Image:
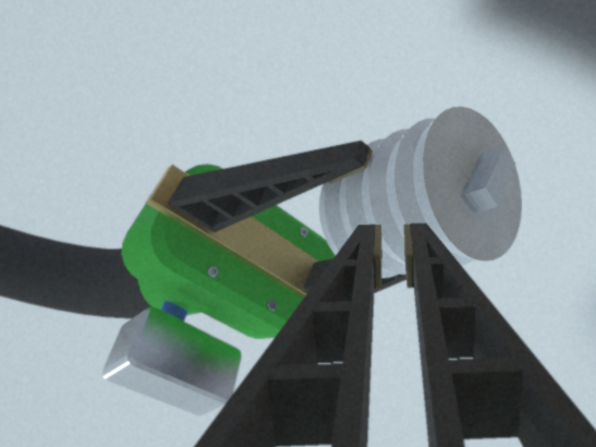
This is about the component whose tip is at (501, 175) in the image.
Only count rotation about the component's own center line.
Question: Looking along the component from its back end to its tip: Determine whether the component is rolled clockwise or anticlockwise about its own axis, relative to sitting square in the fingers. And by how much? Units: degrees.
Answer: Anticlockwise, 11.8°

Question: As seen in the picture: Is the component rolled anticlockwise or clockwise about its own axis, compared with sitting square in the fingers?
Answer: Clockwise

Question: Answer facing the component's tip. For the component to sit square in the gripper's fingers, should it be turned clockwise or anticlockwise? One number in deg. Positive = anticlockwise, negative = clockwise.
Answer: 11.8

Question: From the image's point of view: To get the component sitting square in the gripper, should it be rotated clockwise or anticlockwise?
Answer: Anticlockwise
